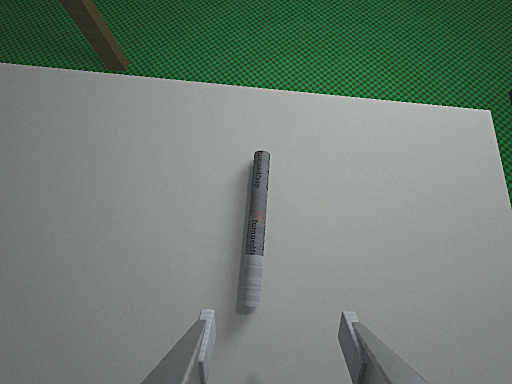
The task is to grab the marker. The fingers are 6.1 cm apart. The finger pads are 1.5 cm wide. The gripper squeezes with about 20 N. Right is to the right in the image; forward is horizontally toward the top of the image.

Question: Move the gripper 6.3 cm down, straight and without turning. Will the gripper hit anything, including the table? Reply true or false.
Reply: false

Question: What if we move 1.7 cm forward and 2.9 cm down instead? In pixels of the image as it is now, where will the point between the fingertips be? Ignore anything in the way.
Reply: (273, 285)

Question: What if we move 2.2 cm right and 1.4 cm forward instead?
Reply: (320, 293)

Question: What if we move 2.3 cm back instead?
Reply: (278, 380)

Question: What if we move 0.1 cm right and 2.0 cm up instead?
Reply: (283, 331)

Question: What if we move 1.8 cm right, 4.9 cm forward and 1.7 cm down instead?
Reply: (302, 231)

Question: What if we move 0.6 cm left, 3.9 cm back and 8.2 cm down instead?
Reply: (262, 363)

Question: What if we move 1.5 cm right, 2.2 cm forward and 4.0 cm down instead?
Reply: (294, 277)

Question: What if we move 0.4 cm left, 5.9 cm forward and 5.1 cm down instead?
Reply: (265, 226)
